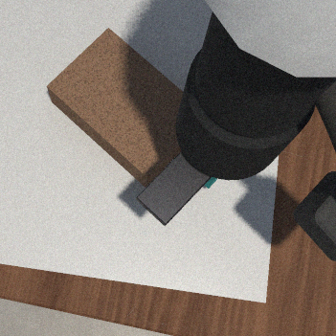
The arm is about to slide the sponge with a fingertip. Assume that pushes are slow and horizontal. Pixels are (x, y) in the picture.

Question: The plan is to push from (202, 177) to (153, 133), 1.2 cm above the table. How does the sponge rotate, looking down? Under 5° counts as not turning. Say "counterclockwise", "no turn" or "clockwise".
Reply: no turn
